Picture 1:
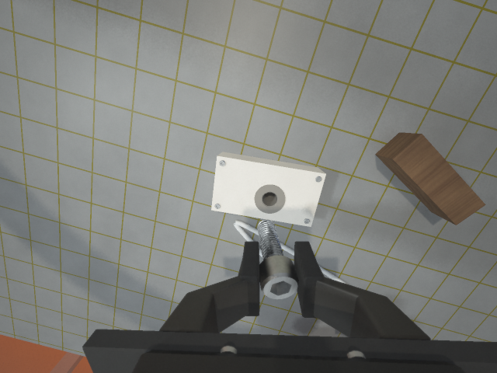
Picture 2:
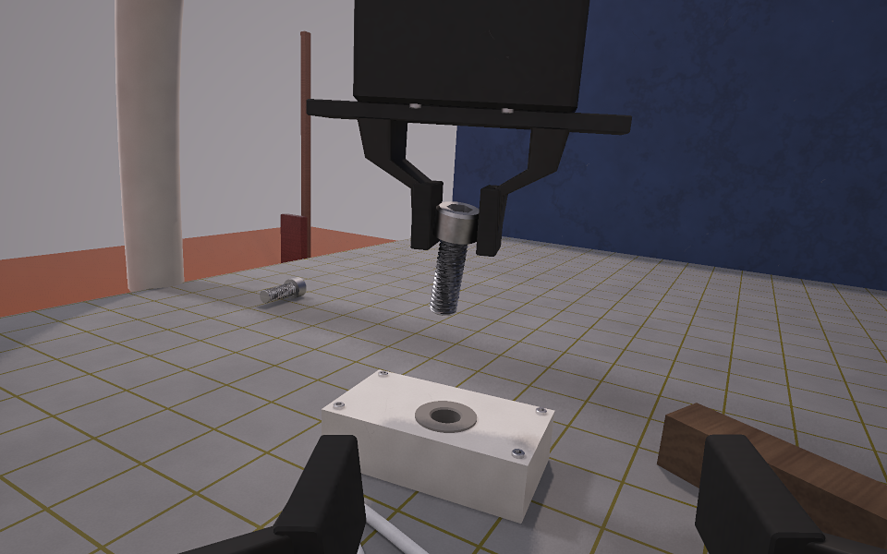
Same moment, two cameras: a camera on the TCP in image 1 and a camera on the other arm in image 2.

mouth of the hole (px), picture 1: (269,199)
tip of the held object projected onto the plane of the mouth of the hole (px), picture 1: (264,199)
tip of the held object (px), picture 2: (442,309)
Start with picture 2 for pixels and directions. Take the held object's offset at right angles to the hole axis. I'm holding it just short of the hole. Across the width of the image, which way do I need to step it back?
To the right.
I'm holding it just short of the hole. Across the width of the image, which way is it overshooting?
To the left.
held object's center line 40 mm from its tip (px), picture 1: (278,277)
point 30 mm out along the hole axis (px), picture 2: (450,352)
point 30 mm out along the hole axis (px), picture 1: (271,213)
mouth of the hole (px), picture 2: (446,414)
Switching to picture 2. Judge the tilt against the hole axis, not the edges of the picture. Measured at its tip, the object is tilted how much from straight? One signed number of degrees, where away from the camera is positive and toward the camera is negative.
+11°
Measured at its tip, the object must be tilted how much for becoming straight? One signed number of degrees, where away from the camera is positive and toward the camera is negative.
-11°
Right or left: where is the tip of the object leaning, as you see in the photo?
left
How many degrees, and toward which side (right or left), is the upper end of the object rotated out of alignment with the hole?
5° to the right
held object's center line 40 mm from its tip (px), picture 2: (457,222)
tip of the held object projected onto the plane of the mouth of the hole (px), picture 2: (436,413)
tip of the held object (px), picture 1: (266,226)
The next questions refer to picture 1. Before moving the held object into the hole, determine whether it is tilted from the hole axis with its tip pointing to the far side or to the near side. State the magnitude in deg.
near side, 11°
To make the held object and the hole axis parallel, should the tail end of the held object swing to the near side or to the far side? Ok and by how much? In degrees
near side, 11°
